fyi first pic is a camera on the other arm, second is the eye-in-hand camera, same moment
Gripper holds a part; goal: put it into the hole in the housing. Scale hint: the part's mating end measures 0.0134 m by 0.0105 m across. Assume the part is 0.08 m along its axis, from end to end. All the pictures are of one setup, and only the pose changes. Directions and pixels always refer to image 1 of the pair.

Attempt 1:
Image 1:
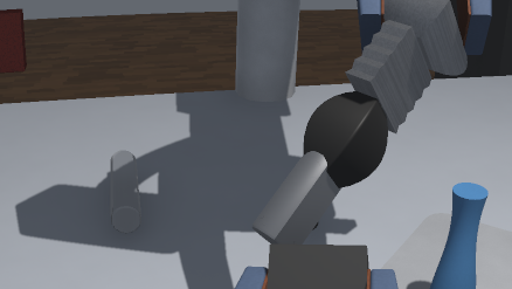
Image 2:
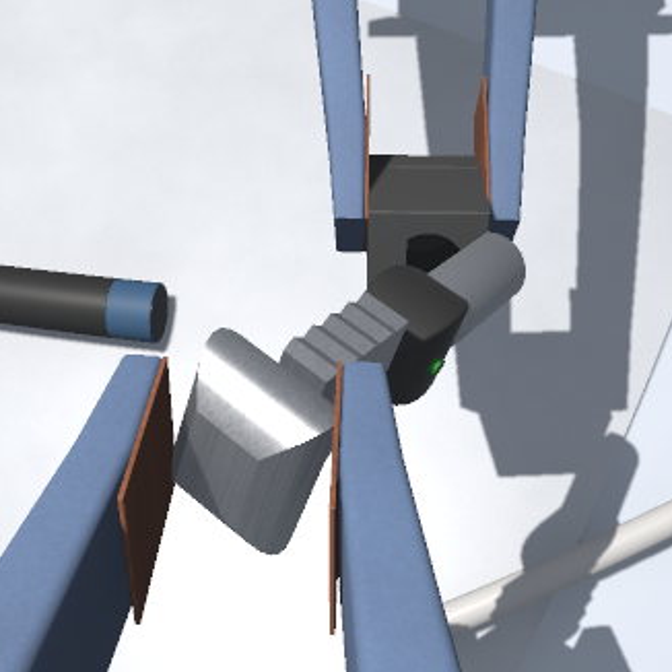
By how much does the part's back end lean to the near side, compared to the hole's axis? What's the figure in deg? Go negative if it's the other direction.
7

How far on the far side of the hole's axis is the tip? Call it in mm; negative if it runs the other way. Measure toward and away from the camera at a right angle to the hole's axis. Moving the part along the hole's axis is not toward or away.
-0.2

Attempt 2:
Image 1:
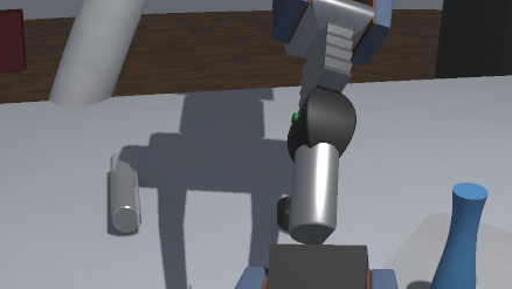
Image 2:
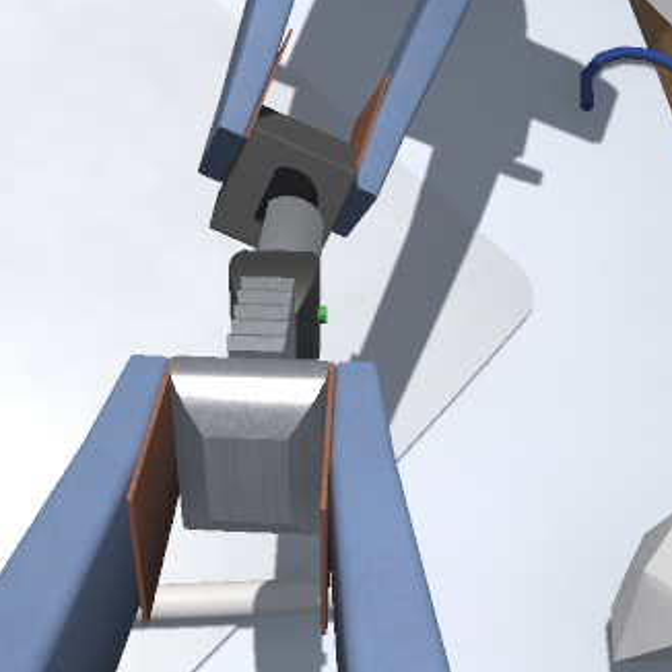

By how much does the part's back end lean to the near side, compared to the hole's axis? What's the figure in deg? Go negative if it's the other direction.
-10

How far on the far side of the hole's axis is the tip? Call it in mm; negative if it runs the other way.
3.0

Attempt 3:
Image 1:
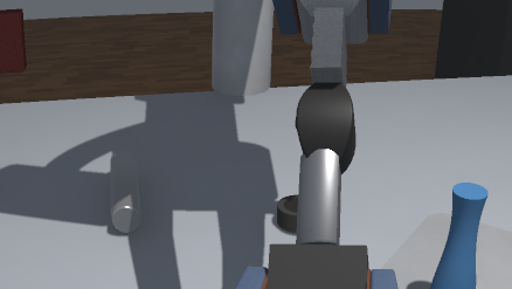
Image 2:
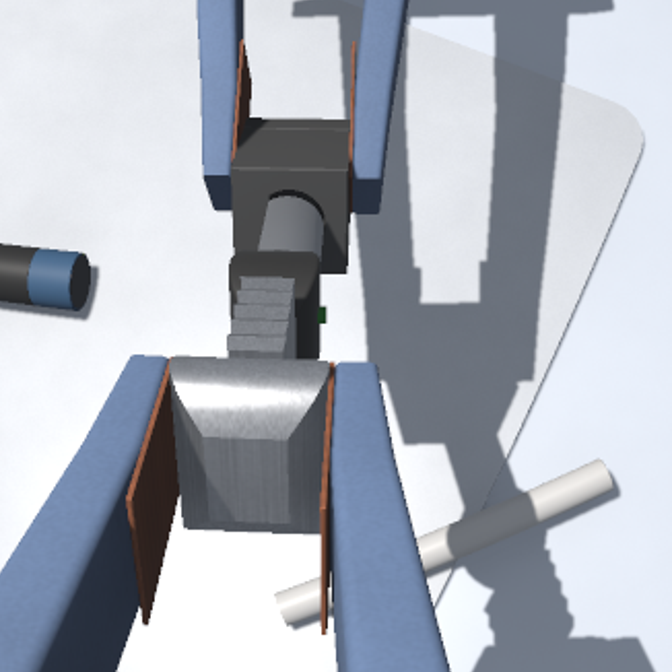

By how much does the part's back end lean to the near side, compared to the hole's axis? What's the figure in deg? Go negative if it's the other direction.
0

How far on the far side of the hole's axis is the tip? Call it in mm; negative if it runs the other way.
0.0

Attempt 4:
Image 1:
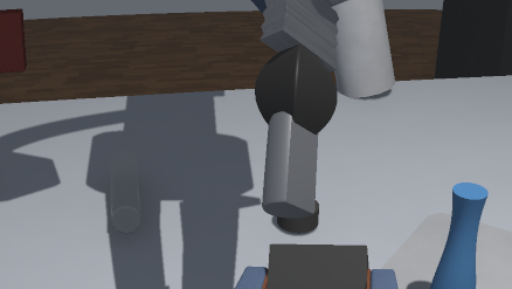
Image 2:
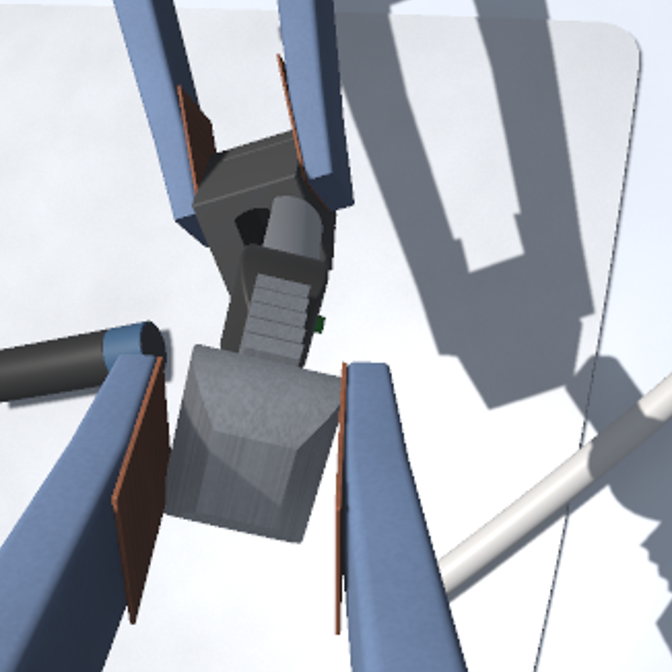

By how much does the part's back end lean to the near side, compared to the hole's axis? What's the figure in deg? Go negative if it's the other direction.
0

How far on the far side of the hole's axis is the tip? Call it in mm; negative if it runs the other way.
-4.1

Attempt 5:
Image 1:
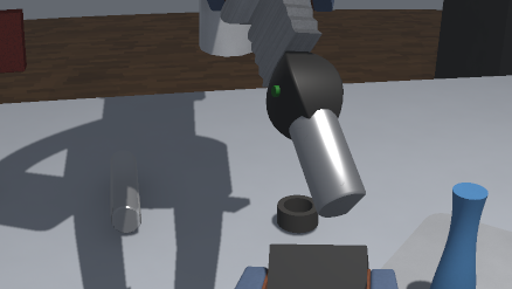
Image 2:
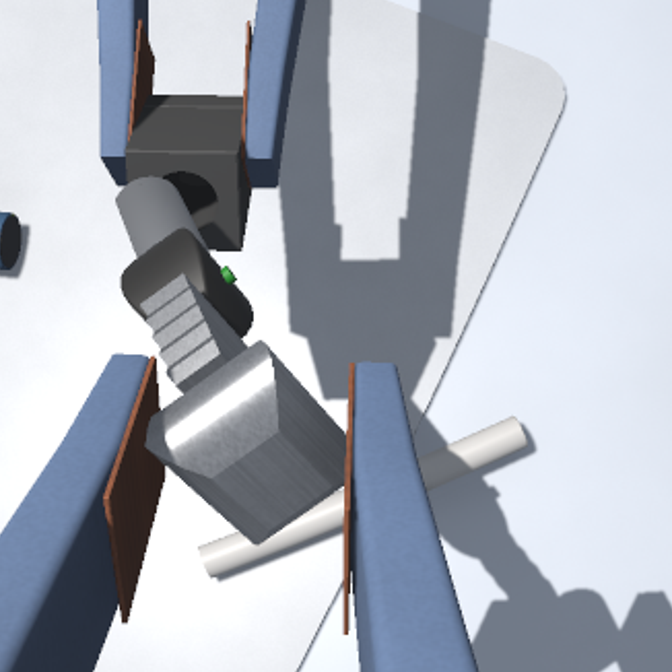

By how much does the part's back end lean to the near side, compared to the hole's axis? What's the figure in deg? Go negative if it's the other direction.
-3

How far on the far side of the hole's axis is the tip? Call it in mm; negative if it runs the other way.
-5.4

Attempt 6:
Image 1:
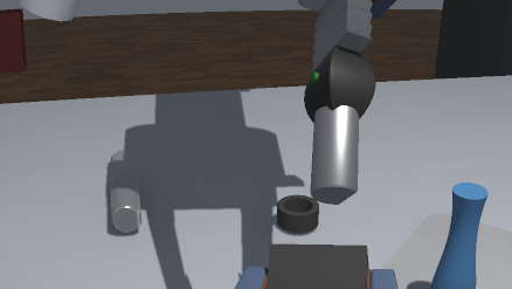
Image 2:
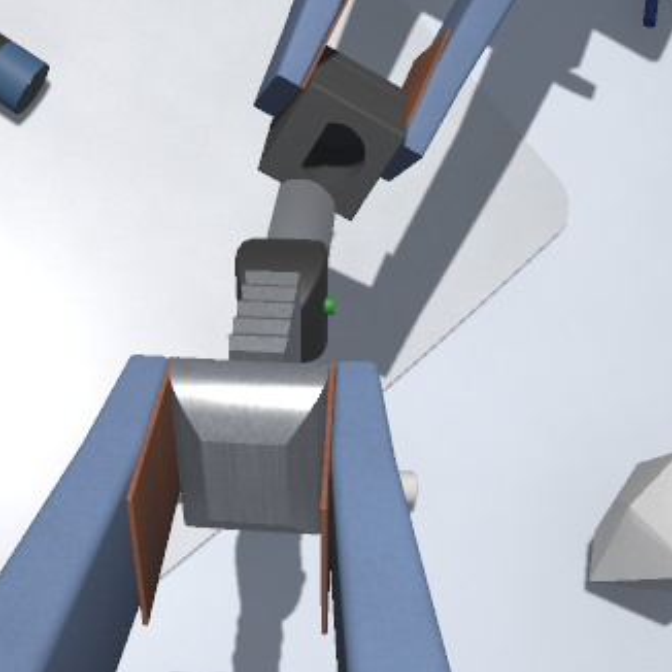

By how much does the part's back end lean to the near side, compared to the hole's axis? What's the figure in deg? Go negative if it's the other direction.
-2

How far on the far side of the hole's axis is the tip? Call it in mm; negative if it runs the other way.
5.9
